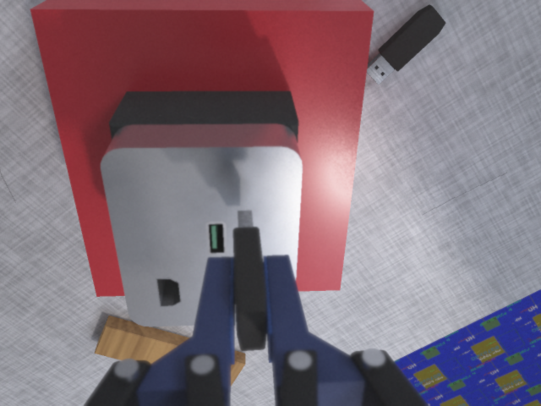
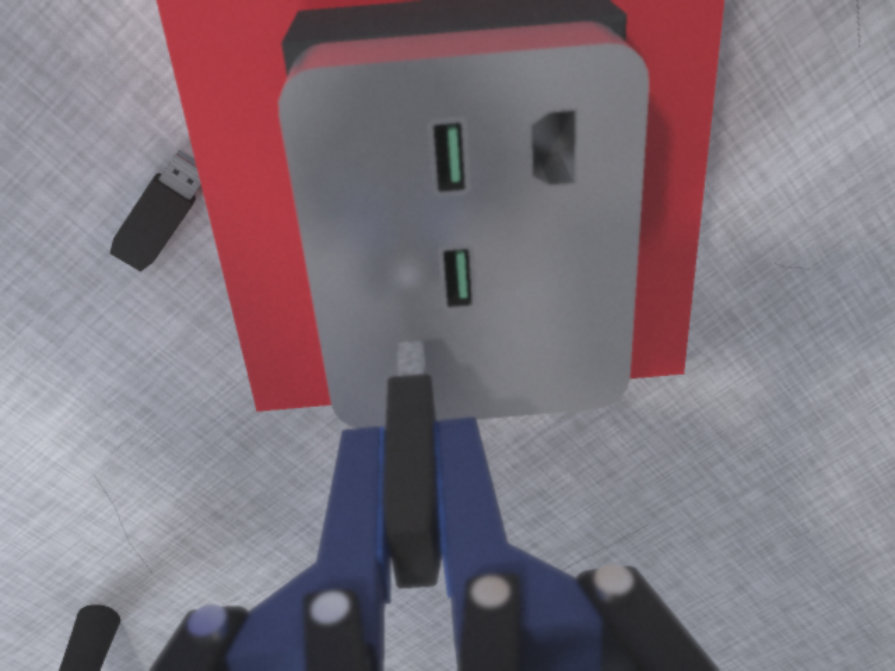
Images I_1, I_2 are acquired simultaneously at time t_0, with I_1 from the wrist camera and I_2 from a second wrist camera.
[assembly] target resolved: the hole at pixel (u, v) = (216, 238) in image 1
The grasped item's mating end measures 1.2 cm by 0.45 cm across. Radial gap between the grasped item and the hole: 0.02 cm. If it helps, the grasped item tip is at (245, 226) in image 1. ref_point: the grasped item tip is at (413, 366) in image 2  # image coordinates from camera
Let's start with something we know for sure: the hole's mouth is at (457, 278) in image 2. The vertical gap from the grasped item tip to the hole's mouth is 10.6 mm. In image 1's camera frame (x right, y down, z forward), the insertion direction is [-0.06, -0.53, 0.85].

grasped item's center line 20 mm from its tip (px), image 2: (413, 437)
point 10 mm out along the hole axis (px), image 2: (461, 304)
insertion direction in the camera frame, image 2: [-0.06, -0.53, 0.85]
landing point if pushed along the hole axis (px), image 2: (412, 336)
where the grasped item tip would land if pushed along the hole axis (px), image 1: (244, 208)
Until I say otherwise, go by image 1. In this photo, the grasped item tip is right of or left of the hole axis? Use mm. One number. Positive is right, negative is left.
9.3
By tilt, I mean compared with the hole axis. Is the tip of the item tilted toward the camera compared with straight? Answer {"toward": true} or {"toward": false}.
{"toward": false}
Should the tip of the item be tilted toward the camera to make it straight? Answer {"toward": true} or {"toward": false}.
{"toward": true}
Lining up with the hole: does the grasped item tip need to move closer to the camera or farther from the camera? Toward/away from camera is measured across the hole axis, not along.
farther
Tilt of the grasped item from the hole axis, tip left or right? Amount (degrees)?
1° left
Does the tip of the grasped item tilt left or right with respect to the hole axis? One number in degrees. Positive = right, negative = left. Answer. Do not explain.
-1
